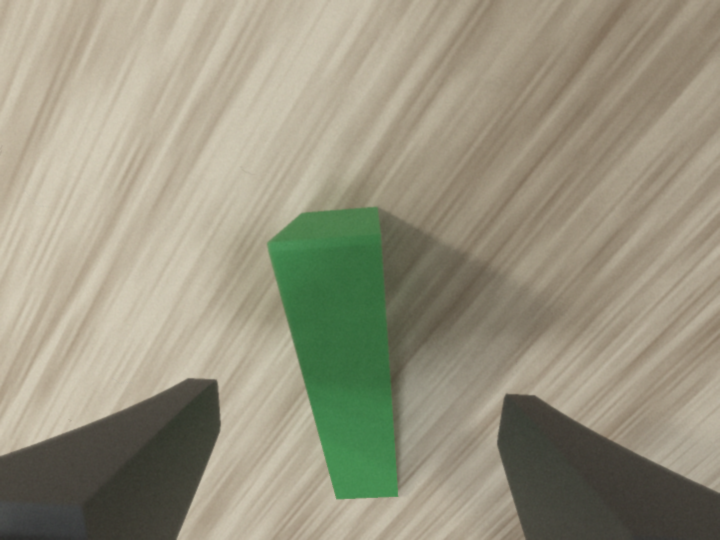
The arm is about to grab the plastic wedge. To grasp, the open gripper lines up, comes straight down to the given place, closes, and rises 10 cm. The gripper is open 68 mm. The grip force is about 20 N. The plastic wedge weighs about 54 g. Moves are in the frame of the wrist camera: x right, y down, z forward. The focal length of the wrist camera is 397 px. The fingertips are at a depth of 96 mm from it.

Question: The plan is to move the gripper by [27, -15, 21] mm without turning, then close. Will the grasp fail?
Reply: Yes
